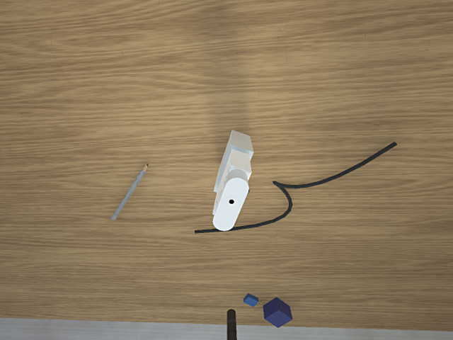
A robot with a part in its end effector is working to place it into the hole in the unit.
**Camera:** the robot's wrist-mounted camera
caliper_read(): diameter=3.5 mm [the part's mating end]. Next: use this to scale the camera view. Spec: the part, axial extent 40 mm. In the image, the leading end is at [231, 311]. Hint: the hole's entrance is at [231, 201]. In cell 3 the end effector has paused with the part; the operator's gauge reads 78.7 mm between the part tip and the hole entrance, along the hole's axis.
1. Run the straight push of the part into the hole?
No. Swing the part's tail end 3° left and 4° farther from the camera, pivoting on its leading end. Shift the part 2.7 mm left and 2.1 mm closer to the camera. Then guide it straight in.
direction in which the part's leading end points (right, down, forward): [0.00, -0.32, 0.95]
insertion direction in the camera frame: [0.06, -0.38, 0.92]
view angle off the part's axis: 54°
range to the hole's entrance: 15.3 cm
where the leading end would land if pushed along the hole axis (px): [235, 204]
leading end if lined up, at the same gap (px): [224, 307]
